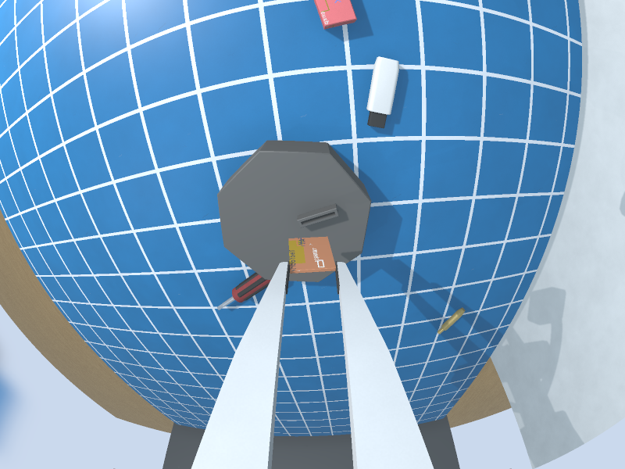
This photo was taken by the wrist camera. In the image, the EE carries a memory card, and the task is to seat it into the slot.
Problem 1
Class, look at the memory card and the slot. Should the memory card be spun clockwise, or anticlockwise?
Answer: anticlockwise

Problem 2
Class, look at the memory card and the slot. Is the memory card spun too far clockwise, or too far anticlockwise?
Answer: clockwise

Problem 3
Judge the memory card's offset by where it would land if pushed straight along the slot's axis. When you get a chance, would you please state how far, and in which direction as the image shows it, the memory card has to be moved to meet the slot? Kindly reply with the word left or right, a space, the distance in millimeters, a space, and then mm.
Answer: right 6.5 mm

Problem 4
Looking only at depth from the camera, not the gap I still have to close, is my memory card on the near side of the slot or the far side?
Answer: It's on the far side.

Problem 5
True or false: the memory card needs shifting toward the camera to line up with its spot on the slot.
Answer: True

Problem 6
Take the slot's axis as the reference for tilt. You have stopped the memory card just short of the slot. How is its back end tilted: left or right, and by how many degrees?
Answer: Right, 5°

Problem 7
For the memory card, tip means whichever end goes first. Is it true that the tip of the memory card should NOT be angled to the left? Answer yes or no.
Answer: yes

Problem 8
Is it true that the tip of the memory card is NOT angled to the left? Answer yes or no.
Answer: no
